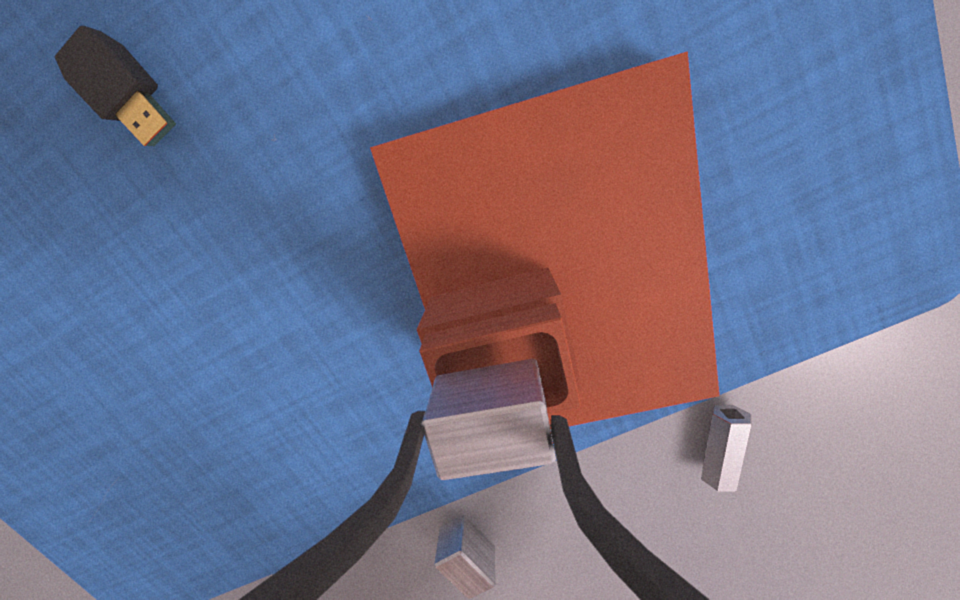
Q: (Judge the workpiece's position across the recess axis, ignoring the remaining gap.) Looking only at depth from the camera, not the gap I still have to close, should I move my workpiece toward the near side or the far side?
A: Toward the near side.
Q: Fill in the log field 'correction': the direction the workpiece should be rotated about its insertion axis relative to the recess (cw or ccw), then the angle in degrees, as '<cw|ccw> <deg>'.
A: ccw 2
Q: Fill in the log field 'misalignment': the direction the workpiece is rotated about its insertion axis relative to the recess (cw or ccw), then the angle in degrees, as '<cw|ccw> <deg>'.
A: cw 2
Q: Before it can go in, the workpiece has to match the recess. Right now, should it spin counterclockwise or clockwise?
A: counterclockwise
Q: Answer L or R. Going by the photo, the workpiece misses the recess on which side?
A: L
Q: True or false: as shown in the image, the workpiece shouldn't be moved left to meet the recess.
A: True
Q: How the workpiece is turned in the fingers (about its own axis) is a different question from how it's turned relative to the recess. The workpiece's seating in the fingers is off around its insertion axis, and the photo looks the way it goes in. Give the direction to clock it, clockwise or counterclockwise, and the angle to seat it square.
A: clockwise, 14°
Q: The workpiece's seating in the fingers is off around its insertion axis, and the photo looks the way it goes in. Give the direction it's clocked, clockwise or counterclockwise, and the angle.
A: counterclockwise, 14°
